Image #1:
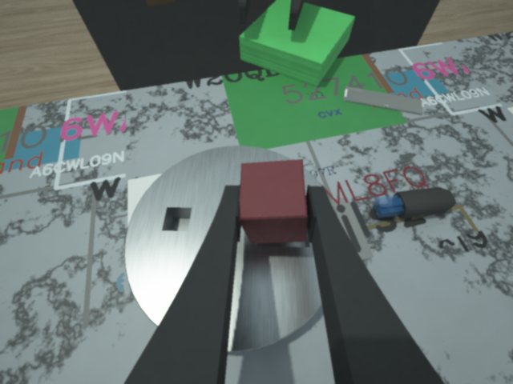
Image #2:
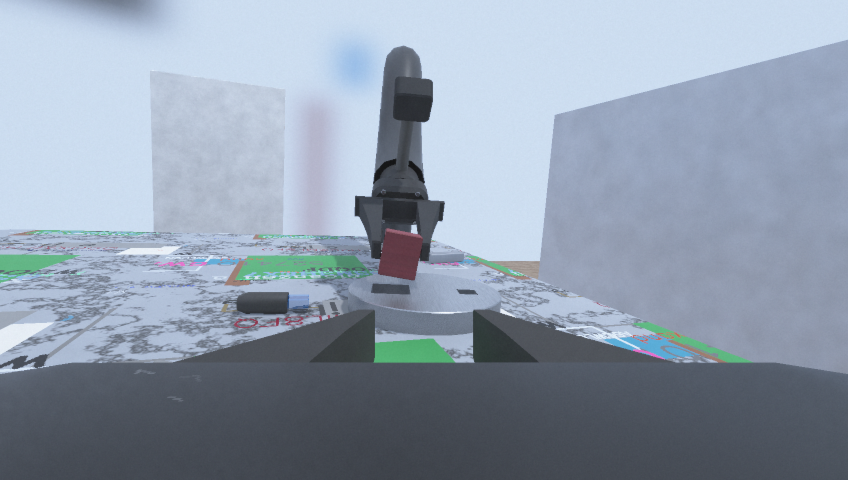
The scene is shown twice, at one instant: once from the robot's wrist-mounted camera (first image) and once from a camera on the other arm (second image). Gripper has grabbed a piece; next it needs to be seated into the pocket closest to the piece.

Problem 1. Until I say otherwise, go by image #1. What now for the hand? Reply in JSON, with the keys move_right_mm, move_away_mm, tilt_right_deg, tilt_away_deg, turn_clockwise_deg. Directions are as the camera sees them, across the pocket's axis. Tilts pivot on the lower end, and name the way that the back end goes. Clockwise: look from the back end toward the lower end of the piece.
{"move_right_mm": 3.0, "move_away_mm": 3.2, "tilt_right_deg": 7, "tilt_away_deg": 3, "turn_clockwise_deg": 1}
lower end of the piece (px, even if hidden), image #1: (277, 217)
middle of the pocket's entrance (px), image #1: (282, 221)
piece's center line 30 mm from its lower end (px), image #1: (272, 192)
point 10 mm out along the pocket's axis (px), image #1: (283, 214)
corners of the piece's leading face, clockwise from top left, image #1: (253, 196), (301, 193), (304, 240), (252, 242)
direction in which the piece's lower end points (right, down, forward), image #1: [0.14, 0.48, 0.87]
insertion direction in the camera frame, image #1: [0.00, 0.51, 0.86]
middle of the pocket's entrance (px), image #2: (390, 288)
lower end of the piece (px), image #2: (395, 274)
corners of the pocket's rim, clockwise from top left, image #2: (372, 283), (409, 285), (410, 294), (370, 293)
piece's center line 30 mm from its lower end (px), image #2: (402, 238)
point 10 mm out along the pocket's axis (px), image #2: (391, 276)
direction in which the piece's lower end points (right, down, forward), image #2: [-0.19, 0.98, 0.08]
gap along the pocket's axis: 11.7 mm
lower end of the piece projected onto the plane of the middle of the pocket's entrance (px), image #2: (395, 288)
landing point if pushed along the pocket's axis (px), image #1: (276, 225)
